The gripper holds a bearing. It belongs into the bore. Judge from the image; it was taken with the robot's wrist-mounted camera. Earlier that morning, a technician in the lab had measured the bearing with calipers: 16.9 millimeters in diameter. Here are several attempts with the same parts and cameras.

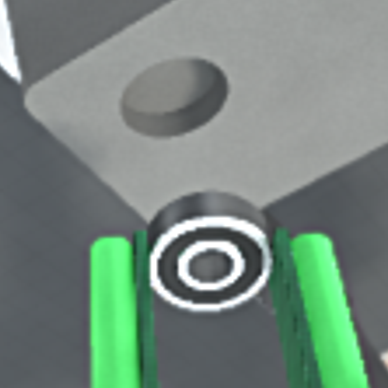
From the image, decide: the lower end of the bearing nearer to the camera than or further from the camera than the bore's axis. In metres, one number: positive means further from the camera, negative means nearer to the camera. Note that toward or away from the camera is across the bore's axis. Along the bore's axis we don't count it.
-0.0013
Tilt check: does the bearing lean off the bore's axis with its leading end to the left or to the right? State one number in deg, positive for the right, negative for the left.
6
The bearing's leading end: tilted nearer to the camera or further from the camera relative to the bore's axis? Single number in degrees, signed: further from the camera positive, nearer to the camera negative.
13
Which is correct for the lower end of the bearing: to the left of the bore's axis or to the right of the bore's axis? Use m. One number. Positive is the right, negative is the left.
-0.0018
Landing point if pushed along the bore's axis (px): (161, 97)
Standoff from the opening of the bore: 0.0278 m

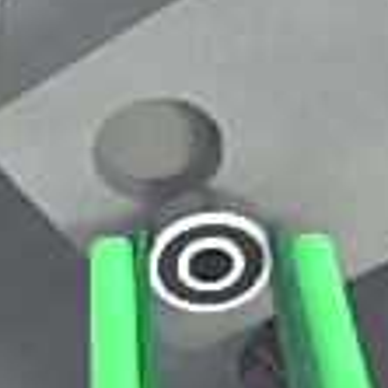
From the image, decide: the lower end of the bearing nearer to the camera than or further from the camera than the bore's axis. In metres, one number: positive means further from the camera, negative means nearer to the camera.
0.0143
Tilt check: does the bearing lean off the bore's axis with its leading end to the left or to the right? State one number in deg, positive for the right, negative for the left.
0
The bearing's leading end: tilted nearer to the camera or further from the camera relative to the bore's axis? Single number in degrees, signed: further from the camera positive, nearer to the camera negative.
3
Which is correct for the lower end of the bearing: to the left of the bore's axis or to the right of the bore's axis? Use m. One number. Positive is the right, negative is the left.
0.0050
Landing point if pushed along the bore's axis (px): (205, 230)
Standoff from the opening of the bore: 0.0021 m

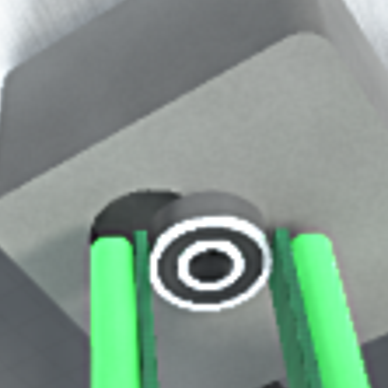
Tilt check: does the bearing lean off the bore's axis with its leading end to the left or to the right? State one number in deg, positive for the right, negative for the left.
-2
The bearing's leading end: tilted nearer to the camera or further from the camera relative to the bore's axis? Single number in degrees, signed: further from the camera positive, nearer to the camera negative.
-1
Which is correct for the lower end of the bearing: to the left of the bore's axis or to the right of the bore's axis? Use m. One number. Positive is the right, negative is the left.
0.0075
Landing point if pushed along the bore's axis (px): (206, 237)
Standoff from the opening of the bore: 0.0004 m

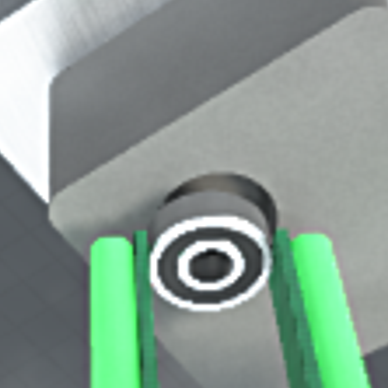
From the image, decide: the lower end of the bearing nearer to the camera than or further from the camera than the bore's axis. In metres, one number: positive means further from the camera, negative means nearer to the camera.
0.0000
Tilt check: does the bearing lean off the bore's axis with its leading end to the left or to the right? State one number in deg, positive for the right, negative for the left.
2
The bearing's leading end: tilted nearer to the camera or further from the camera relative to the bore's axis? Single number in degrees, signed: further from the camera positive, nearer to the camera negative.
-4
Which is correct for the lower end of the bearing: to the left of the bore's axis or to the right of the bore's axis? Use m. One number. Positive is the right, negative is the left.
-0.0017
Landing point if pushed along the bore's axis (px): (204, 226)
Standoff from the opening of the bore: 0.0029 m

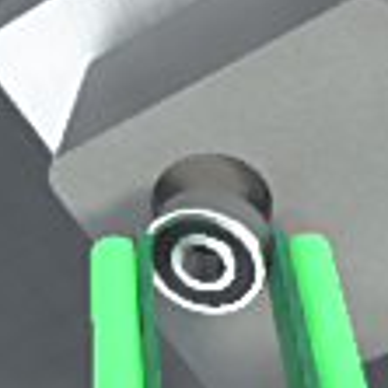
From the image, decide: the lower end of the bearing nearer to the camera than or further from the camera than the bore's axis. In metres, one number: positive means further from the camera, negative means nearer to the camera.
0.0016
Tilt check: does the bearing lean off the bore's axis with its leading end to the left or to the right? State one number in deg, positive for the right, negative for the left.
11
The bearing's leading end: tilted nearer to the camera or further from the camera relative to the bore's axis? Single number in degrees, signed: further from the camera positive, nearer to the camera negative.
-3
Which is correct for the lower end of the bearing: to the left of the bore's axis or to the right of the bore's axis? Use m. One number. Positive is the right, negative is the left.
0.0007
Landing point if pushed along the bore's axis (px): (215, 215)
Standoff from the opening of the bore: 0.0065 m

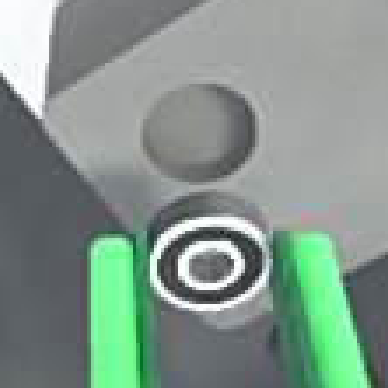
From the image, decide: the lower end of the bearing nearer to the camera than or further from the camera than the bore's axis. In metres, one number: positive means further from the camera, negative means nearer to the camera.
0.0059
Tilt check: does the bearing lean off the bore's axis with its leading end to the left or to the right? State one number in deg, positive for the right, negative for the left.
0
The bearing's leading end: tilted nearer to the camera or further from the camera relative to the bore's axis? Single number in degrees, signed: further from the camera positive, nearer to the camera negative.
-5
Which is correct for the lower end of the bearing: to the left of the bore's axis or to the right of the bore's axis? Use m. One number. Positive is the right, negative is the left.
-0.0010
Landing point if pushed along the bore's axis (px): (197, 168)
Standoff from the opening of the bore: 0.0179 m

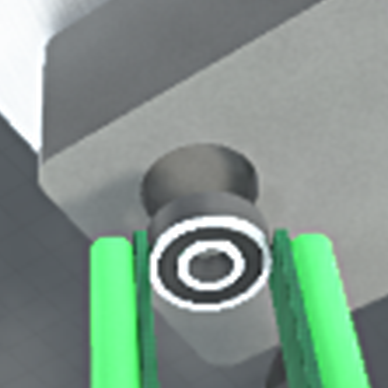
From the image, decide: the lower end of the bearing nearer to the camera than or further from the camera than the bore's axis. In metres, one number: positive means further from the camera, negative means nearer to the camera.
0.0000
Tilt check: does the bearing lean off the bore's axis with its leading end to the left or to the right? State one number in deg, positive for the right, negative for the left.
0
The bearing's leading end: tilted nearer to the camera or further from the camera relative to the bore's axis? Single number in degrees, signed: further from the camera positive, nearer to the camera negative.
0
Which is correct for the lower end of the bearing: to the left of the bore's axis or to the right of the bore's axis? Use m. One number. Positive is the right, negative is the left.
0.0000
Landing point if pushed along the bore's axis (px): (199, 191)
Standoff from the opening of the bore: 0.0105 m
